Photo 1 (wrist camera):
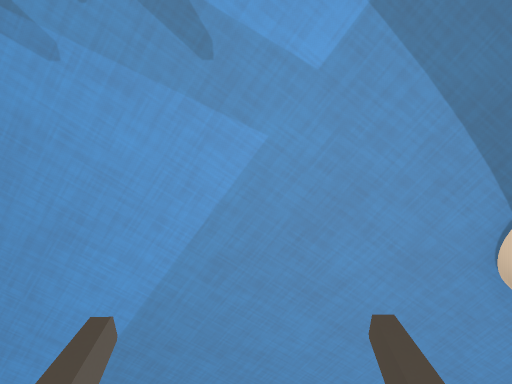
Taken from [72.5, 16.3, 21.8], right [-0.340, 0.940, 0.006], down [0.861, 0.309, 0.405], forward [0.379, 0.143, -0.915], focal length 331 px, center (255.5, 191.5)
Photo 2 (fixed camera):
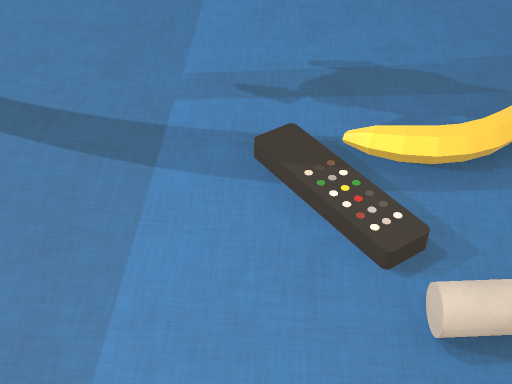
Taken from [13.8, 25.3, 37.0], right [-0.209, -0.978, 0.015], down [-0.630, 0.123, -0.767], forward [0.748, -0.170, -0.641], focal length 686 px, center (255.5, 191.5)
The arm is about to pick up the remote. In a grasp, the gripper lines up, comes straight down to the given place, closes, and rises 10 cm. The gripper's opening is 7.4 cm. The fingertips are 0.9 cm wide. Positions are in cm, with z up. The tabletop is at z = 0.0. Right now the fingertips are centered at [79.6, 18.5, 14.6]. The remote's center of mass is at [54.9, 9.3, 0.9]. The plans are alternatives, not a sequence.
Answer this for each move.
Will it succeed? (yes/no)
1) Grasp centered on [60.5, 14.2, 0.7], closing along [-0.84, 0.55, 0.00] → no
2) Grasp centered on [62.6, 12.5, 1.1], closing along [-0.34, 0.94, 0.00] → yes
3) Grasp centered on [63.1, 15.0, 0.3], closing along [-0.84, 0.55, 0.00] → no
